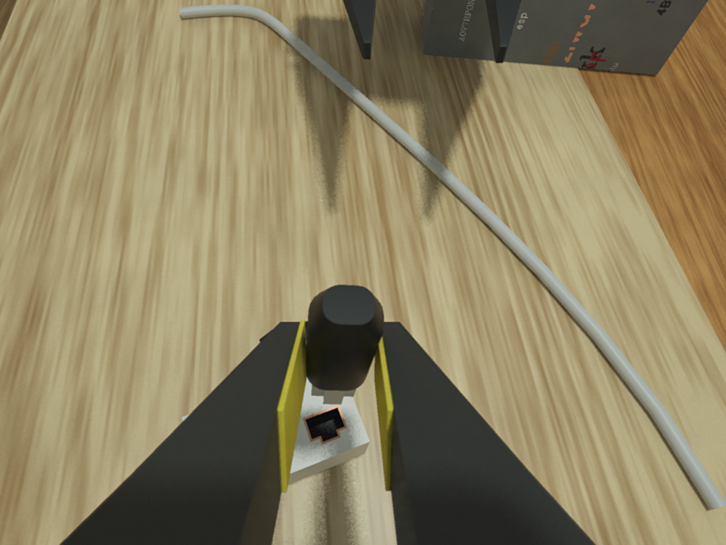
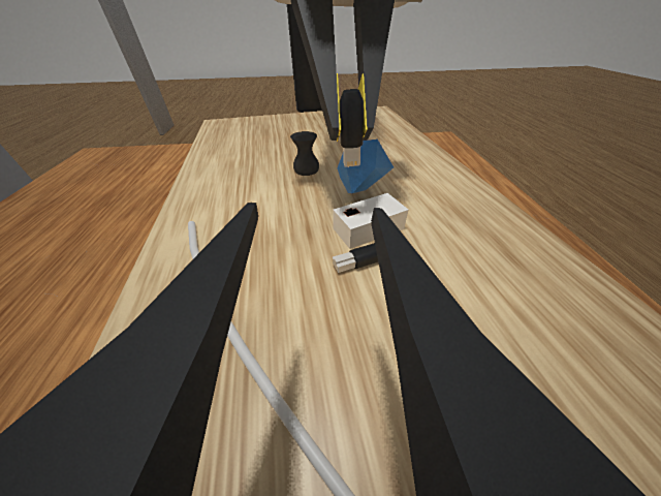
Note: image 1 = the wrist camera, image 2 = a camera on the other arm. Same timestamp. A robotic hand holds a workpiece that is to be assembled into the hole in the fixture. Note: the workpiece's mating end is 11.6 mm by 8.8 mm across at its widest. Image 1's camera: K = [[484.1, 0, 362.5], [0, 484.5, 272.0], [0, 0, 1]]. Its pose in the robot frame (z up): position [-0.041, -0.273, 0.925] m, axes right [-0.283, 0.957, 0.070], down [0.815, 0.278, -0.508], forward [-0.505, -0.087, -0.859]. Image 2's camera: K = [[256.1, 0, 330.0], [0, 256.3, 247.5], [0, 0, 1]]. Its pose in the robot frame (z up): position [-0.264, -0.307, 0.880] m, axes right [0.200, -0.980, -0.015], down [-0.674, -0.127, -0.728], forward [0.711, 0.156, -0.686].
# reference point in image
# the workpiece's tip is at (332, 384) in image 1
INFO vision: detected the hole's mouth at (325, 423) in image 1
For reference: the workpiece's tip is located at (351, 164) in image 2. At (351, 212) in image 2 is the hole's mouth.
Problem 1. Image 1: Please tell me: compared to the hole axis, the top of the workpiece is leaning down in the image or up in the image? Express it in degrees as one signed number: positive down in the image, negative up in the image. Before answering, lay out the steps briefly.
Bottom at (332, 384)
30 mm back along its center line: (341, 342)
If it were straight, that would be at (334, 343)
The difference has a component of 1.4 px up in the image
At about 4.17 px/mm, that's 1.4 / 4.17 = 0.3 mm
Its top leans asin(0.3 / 30) = 1° that way, so its bottom points down in the image
So: -1

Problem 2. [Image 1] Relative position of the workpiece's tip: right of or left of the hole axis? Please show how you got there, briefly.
Bottom at (332, 384), hole at (325, 423)
Gap along the axis ≈ 44.1 mm
Pushed straight in, it lands at (330, 423)
Its miss has a component of 5.6 px right
Scale that way ≈ 2.82 px/mm
Offset = 5.6 / 2.82 = 2.0 mm
So: right

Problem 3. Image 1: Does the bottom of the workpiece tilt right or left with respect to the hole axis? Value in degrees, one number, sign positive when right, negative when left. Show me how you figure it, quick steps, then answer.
Bottom at (332, 384)
30 mm back along its center line: (341, 342)
If it were straight, that would be at (334, 343)
The difference has a component of 6.6 px right
At about 4.46 px/mm, that's 6.6 / 4.46 = 1.5 mm
Its top leans asin(1.5 / 30) = 3° that way, so its bottom points left
So: -3

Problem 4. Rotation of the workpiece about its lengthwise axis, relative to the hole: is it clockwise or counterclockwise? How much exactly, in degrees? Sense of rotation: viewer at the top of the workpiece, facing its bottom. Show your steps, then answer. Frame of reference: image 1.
Across its bottom, its midline runs from (311, 384) to (353, 385)
Matched to the hole, that would run from (312, 391) to (352, 378)
So it's rolled about 21° clockwise
So: clockwise, 21°

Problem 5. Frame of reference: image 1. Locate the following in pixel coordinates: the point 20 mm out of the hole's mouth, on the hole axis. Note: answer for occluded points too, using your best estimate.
(325, 407)

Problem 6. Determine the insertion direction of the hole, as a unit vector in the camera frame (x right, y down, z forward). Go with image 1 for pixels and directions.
[-0.07, 0.51, 0.86]

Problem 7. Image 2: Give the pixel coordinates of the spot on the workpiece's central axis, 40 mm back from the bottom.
(351, 105)

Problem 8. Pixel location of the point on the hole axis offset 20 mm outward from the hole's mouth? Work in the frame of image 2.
(352, 192)

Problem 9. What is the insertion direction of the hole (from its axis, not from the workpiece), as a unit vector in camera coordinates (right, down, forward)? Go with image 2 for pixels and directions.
[0.02, 0.73, 0.69]

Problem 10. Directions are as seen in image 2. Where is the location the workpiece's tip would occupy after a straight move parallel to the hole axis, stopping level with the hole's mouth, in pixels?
(349, 212)

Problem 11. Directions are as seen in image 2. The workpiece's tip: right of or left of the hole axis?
left

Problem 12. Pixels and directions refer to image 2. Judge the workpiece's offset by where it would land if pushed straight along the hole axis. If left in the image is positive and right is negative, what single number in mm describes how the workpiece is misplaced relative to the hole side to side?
+2.0 mm
